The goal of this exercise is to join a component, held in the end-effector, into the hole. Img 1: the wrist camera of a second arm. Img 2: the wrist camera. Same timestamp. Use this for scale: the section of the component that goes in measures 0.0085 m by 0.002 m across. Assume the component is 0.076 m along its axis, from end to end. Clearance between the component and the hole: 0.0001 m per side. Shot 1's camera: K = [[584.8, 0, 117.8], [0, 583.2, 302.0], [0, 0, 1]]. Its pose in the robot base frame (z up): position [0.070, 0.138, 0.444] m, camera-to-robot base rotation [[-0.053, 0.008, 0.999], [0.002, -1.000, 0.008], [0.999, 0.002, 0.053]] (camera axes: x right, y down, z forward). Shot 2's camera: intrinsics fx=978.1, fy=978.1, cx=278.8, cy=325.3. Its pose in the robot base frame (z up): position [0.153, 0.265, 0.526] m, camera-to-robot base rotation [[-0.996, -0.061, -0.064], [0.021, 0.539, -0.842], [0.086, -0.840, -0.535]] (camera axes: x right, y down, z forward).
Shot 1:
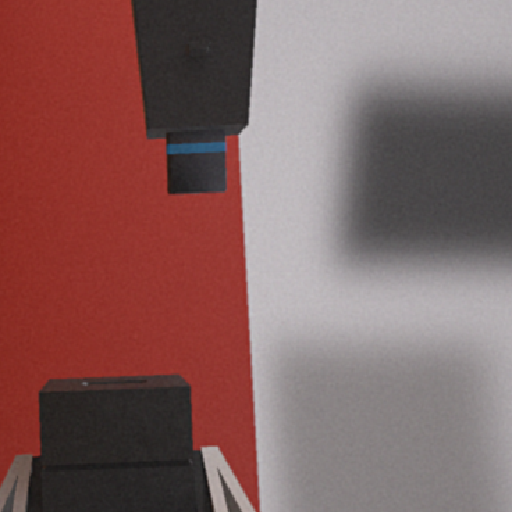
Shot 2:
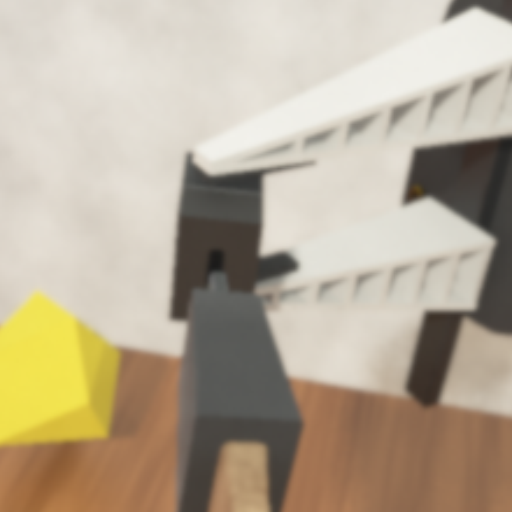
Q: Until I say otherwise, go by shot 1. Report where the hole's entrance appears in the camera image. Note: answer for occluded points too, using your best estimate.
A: [114, 382]
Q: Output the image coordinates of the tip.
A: [196, 193]
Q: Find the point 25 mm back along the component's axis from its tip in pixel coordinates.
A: [192, 12]
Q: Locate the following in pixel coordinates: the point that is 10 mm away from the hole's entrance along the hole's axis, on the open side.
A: [111, 312]
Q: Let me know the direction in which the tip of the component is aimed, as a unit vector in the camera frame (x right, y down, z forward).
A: [0.04, 0.99, 0.10]
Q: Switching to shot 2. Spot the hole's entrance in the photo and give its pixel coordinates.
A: [214, 274]
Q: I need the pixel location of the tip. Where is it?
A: [213, 298]
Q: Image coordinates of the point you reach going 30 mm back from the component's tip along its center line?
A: [233, 455]
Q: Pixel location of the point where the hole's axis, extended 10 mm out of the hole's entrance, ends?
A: [212, 308]
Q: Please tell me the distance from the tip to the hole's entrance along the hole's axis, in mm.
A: 26.6 mm
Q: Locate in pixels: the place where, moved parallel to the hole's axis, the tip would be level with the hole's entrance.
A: [220, 202]
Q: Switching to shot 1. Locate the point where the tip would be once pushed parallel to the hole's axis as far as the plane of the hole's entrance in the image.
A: [204, 378]
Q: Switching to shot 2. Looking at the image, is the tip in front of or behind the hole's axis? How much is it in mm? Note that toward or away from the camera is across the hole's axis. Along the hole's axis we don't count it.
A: in front, 12.9 mm
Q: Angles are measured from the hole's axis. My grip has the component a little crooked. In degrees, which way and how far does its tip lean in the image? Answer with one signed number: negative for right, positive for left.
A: 6°
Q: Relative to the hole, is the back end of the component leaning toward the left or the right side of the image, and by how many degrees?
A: Toward the right side, 6 degrees
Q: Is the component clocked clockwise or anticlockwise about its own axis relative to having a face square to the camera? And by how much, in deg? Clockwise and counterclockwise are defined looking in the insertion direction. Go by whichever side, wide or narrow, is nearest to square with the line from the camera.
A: clockwise, 14 degrees
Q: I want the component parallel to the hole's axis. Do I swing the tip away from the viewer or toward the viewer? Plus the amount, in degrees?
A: 0 degrees
